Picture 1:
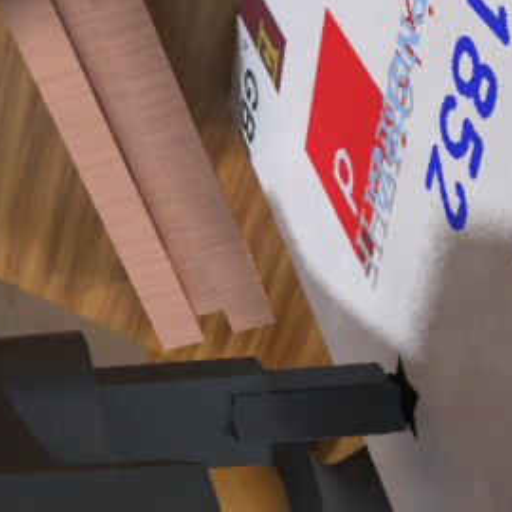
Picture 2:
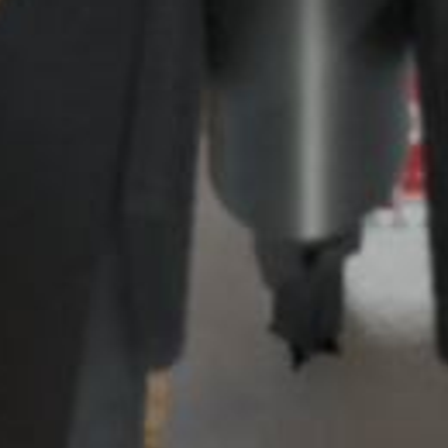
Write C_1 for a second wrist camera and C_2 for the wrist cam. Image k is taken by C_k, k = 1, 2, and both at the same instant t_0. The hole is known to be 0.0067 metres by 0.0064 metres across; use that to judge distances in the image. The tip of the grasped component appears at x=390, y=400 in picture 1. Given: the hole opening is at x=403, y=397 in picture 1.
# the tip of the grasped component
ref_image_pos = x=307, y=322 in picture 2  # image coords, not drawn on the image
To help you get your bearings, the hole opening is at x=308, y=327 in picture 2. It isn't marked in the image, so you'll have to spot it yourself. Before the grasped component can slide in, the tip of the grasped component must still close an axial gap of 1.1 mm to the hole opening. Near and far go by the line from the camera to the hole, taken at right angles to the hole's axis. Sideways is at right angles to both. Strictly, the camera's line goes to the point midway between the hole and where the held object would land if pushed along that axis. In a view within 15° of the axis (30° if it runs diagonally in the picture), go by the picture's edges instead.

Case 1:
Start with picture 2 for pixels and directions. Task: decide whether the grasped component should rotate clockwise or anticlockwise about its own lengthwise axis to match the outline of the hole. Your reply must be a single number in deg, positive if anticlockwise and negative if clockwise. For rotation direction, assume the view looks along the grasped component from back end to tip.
-20
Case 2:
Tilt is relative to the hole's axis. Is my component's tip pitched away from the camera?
Yes.
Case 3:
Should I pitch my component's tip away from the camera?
No.
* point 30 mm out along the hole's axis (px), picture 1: x=32, y=395
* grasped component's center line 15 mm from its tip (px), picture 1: x=206, y=413
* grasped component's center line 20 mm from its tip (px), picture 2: x=308, y=180
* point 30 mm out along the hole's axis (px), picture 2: x=308, y=67
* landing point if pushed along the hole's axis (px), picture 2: x=307, y=331
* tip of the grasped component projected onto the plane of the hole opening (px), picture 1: x=404, y=400
